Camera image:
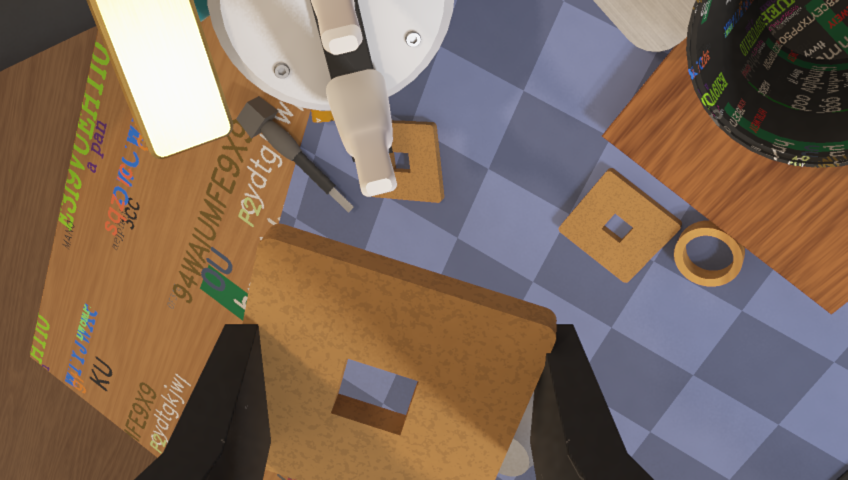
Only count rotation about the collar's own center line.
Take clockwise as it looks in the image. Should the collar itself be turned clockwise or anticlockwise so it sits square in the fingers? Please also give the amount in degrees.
anticlockwise, 14.8 degrees

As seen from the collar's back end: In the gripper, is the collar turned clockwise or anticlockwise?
clockwise

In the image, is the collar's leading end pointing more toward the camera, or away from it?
away
